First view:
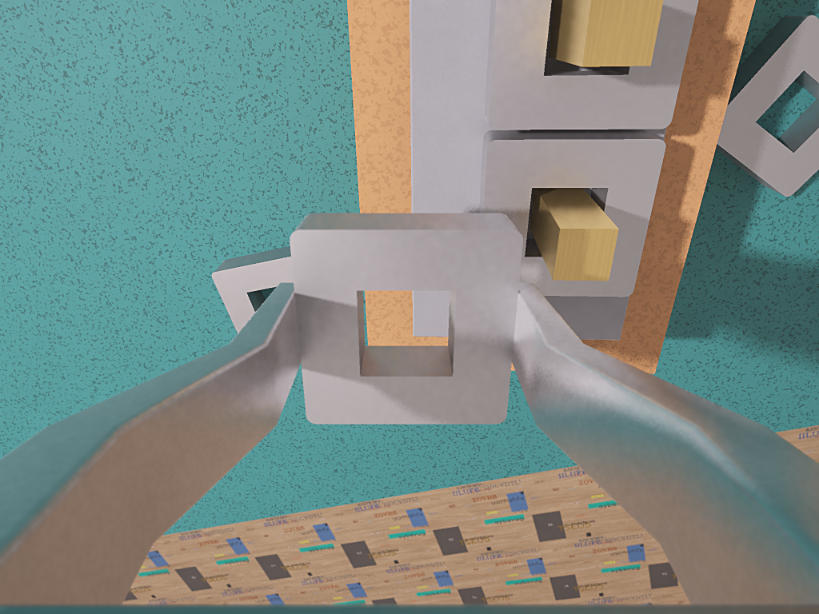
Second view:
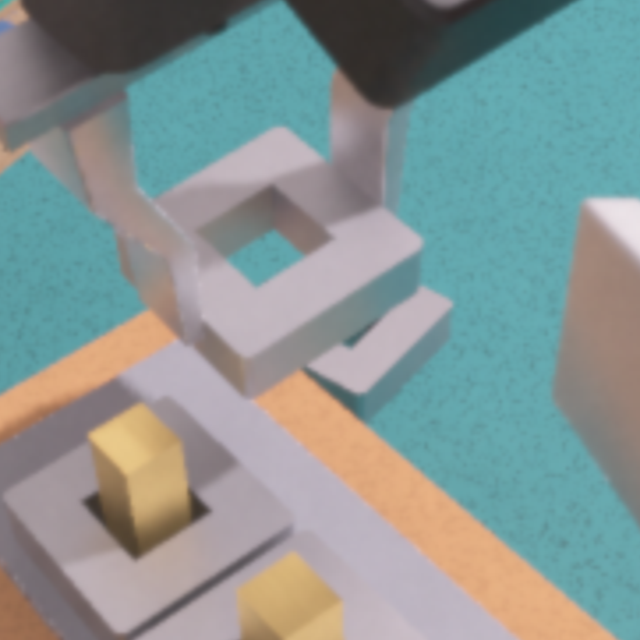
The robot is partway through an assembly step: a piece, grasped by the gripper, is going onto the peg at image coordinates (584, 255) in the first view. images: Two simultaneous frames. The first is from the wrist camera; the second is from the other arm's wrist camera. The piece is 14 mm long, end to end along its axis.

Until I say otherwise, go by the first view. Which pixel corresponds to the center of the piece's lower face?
[406, 307]
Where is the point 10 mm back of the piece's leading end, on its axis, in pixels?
[406, 326]
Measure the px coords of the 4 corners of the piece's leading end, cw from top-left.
[302, 212], [510, 212], [495, 389], [317, 389]
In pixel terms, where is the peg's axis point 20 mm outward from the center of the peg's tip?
[609, 294]
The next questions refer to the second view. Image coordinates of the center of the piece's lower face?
[266, 279]
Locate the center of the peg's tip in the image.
[134, 437]
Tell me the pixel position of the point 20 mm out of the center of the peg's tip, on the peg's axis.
[122, 368]
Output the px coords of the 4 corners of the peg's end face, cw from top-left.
[88, 434], [141, 402], [181, 440], [126, 474]
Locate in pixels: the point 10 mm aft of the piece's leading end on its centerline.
[265, 247]
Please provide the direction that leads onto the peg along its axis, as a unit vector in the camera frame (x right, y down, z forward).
[0.15, 0.73, 0.67]
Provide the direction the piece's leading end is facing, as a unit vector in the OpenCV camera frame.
[0.15, 0.65, 0.74]
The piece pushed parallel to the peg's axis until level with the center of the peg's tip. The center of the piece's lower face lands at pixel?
[268, 313]
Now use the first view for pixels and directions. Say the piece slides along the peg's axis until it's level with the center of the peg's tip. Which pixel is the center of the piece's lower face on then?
[408, 288]
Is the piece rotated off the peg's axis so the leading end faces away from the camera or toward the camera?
away
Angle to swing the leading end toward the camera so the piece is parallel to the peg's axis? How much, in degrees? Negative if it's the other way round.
+4
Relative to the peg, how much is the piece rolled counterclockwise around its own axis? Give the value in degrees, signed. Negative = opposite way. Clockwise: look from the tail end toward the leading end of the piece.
-1
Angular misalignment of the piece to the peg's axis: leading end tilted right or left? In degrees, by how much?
left, 5°
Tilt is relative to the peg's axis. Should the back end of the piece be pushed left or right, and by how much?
Left, 5°
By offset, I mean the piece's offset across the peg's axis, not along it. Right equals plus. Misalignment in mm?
-43 mm
